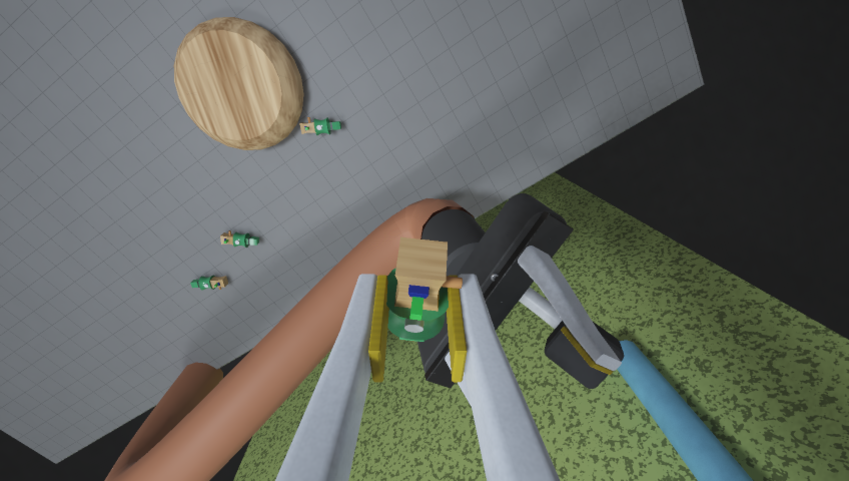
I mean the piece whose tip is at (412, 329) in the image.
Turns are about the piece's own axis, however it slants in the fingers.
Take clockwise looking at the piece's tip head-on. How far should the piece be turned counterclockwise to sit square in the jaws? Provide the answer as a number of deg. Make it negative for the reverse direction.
-5

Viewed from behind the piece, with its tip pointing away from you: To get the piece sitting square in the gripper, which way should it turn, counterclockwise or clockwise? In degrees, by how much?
5 deg counterclockwise
